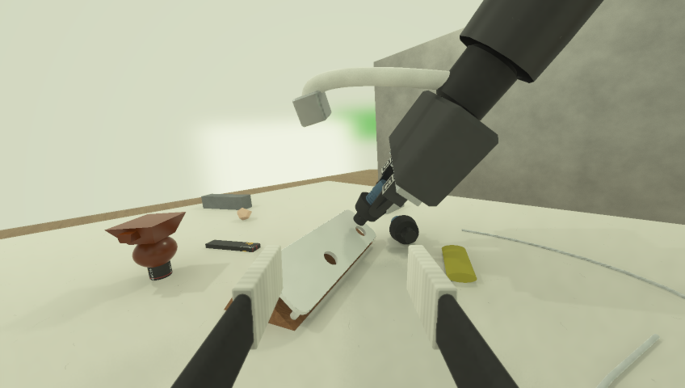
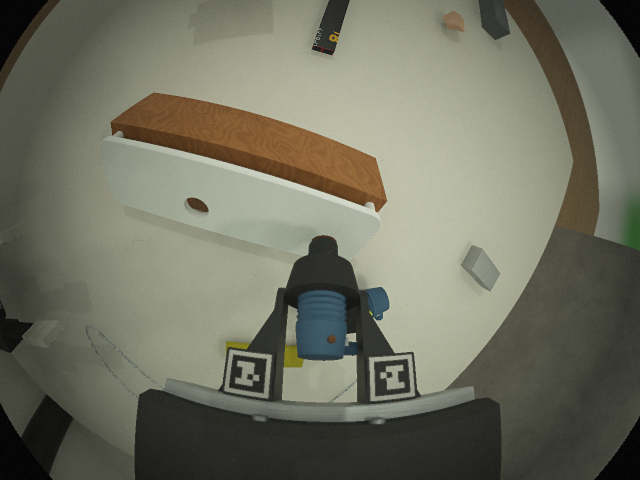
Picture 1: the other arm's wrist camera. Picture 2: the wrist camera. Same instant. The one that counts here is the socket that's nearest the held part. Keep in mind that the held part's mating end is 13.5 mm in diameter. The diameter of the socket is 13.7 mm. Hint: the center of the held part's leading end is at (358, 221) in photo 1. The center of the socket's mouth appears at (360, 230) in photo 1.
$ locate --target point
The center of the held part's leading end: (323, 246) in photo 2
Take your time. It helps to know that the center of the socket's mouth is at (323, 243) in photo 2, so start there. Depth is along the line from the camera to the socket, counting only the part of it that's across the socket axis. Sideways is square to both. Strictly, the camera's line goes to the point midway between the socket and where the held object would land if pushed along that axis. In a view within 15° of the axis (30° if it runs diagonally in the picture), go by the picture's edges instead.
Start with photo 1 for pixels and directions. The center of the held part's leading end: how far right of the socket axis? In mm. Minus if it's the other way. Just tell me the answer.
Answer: -8.4
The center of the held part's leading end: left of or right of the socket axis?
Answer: left
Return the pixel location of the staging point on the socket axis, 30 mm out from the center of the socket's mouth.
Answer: (378, 210)
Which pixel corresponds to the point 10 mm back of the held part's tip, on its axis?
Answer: (363, 214)
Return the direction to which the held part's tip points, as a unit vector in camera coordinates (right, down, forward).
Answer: [-0.54, 0.73, 0.42]
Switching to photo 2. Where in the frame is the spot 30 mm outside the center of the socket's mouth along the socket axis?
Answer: (322, 297)
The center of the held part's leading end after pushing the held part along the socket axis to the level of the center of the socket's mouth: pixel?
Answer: (323, 232)
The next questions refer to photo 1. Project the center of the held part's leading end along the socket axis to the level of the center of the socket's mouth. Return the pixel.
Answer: (353, 226)
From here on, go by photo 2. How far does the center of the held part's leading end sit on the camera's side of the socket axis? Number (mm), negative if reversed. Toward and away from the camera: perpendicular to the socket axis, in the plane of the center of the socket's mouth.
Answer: 8.9
